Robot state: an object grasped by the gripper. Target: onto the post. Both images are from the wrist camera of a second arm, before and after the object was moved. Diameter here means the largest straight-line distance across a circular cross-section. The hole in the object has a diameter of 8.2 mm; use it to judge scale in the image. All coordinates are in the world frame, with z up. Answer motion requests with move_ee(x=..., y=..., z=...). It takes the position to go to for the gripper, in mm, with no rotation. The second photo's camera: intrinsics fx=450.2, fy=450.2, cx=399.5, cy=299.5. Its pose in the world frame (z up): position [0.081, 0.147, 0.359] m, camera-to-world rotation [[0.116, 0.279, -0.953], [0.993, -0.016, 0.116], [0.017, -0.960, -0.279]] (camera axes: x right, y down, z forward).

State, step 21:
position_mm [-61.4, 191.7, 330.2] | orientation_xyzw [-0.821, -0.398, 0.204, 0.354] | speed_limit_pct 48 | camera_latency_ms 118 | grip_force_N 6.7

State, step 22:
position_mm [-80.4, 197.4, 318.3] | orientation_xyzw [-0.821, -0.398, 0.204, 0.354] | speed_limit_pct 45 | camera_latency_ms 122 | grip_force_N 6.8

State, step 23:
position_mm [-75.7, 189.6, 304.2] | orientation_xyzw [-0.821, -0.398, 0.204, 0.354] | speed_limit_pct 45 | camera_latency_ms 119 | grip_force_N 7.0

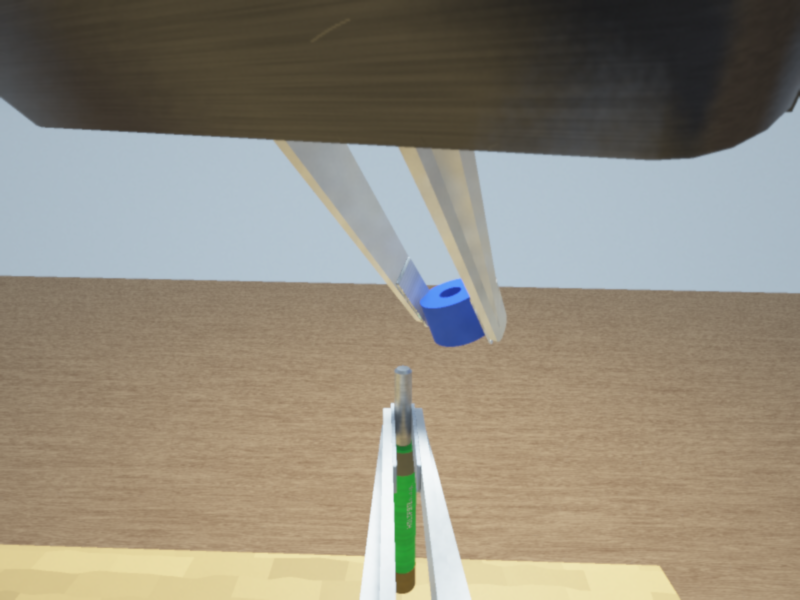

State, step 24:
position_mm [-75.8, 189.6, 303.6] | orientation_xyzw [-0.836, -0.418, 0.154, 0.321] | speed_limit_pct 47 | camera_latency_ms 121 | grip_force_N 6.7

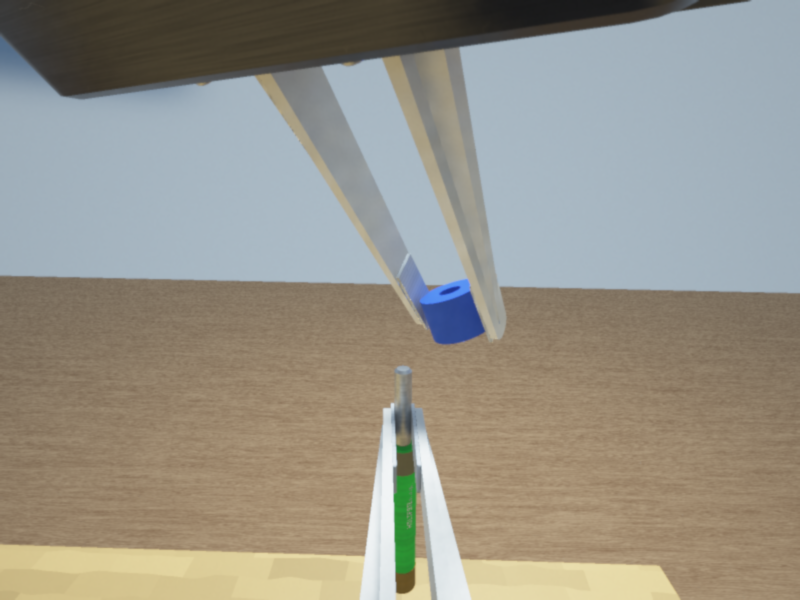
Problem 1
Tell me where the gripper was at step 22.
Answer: [-80.4, 197.4, 318.3]

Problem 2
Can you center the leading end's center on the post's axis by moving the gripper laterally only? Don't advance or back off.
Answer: move_ee(x=-68.0, y=166.5, z=303.3)

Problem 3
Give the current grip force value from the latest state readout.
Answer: 6.7 N
